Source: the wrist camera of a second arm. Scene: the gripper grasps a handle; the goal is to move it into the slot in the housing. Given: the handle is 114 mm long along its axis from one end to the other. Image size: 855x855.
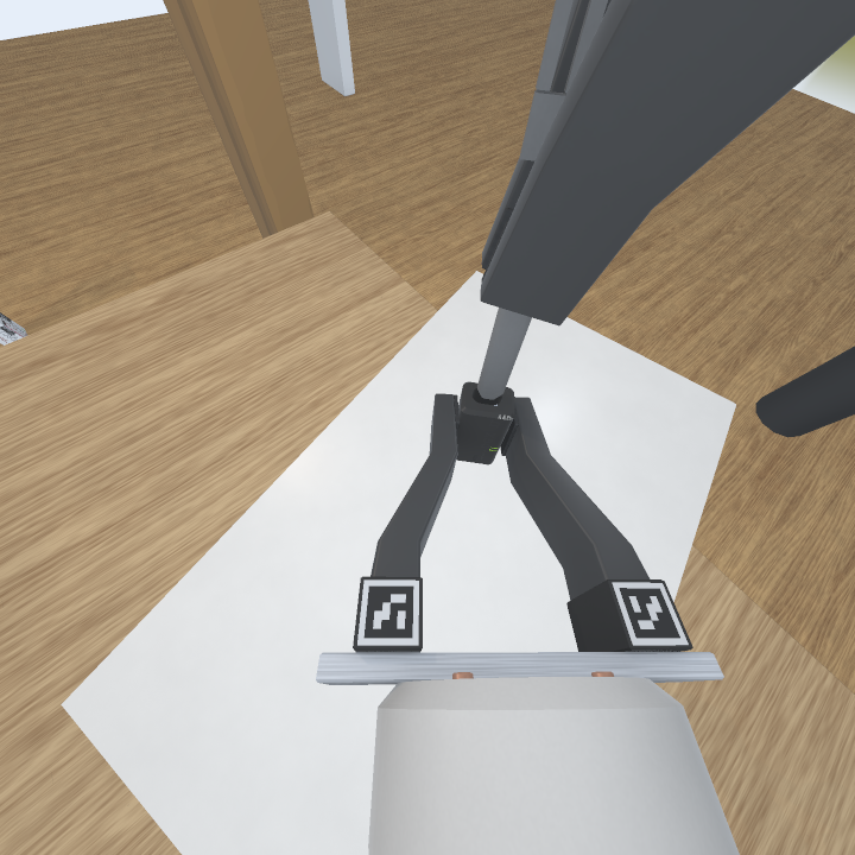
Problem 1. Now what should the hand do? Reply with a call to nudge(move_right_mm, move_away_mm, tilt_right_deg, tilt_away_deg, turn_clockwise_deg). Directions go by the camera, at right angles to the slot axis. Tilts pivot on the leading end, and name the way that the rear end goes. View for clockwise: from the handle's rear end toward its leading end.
nudge(-0.4, -0.2, 0, 0, 0)

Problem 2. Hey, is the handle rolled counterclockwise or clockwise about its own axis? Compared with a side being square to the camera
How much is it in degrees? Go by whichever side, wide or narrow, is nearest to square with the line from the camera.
Counterclockwise, 12 degrees

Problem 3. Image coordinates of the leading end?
(488, 395)

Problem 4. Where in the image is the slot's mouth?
(487, 396)

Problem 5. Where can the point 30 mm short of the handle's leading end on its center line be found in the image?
(507, 336)

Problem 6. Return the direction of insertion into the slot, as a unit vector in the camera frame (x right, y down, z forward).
[-0.06, 0.56, 0.83]

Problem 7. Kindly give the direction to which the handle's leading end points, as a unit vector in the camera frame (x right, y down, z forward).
[-0.05, 0.56, 0.83]

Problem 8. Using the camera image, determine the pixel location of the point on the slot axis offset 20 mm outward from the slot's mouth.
(498, 360)

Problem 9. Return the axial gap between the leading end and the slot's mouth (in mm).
0.5 mm

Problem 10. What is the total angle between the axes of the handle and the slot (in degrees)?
0 degrees
